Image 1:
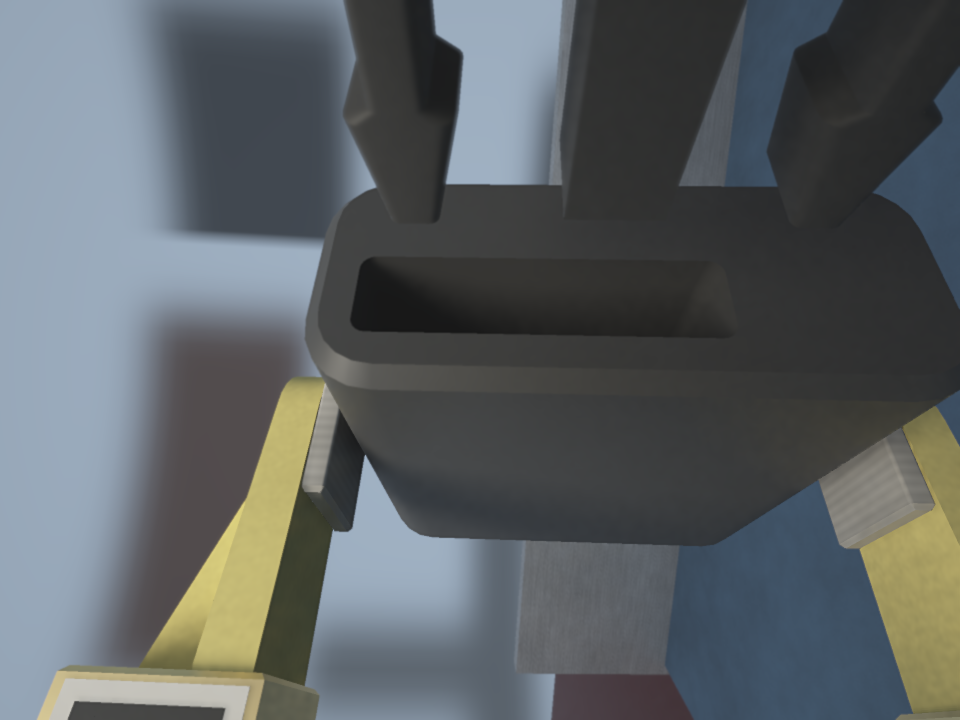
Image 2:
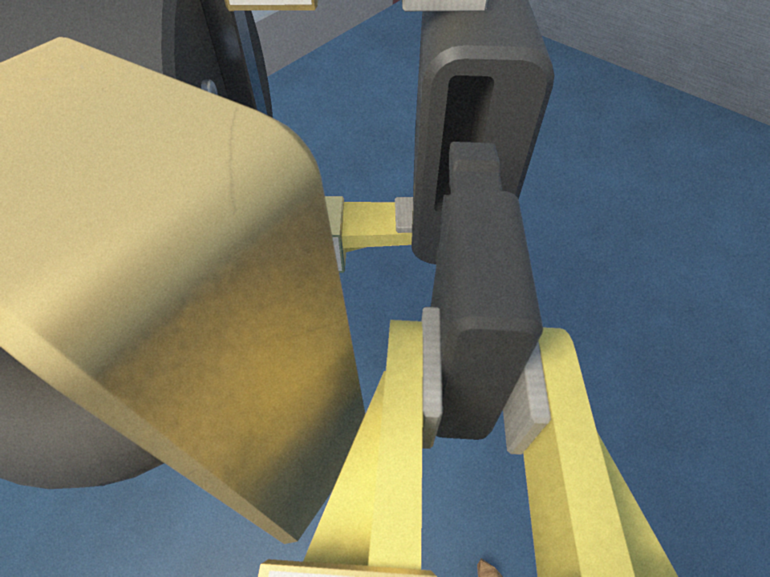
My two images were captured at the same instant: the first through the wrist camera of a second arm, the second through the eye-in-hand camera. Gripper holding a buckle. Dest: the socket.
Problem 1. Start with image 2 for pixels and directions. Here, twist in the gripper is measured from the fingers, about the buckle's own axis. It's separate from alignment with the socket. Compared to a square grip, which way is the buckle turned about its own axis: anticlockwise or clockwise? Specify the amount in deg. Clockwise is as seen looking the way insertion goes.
0.0°
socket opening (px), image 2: (460, 153)
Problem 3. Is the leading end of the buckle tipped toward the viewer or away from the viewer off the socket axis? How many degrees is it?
0.0°
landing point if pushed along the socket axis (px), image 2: (459, 168)
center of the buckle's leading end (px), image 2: (461, 206)
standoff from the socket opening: 12.1 mm
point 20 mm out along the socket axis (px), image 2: (465, 220)
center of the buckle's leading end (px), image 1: (608, 183)
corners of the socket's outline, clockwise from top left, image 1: (361, 256), (722, 261), (741, 338), (347, 331)
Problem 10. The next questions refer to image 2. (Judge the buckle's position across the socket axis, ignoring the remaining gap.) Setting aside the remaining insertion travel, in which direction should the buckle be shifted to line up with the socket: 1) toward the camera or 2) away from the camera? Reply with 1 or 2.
1
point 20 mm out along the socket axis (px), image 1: (567, 74)
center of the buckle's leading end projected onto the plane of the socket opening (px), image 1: (583, 293)
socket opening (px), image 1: (540, 295)
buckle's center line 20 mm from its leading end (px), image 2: (467, 286)
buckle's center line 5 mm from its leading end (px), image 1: (623, 118)
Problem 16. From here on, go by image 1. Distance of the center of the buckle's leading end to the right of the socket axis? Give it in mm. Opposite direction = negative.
3.6
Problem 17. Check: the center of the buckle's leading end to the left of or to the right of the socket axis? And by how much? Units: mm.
3.6 mm right
